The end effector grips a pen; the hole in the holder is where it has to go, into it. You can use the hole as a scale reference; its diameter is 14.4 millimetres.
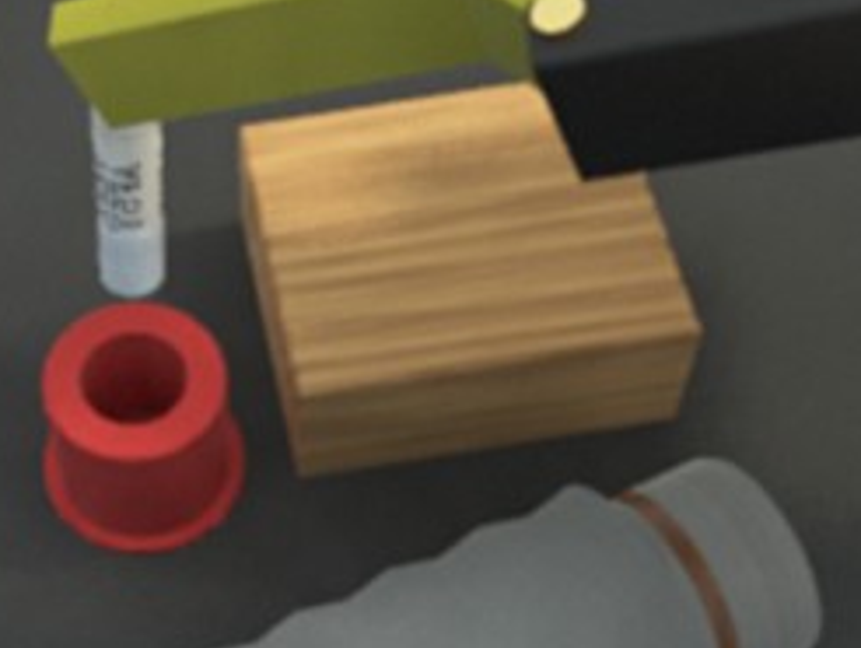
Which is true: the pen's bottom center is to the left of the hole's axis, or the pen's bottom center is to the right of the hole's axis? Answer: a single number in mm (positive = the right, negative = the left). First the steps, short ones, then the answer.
Bottom at (132,278), hole at (133,378)
Gap along the axis ≈ 20.0 mm
Pushed straight in, it lands at (142,363)
Its miss has a component of 10.8 px to the right
Scale that way ≈ 7.59 px/mm
Offset = 10.8 / 7.59 = 1.4 mm
Final answer: 1.4

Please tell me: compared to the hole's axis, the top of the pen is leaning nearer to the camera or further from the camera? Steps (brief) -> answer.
If it were straight, the pen would be seen about 34° from end-on
It's seen about 44° from end-on
Its top leans 44 - 34 = 10° further from the camera, so its bottom points nearer to the camera
Final answer: Further

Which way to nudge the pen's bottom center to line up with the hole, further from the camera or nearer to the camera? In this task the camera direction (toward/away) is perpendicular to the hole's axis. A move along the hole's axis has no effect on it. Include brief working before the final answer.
Bottom at (132,278), hole at (133,378)
Gap along the axis ≈ 20.0 mm
Pushed straight in, it lands at (142,363)
Its miss has a component of 13.4 px further from the camera
Scale that way ≈ 6.47 px/mm
Offset = 13.4 / 6.47 = 2.1 mm
Final answer: Nearer

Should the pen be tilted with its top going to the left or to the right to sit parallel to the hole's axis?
Left
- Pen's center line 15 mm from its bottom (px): (128,191)
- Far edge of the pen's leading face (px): (130,262)
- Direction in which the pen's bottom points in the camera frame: [0.03, 0.68, 0.73]
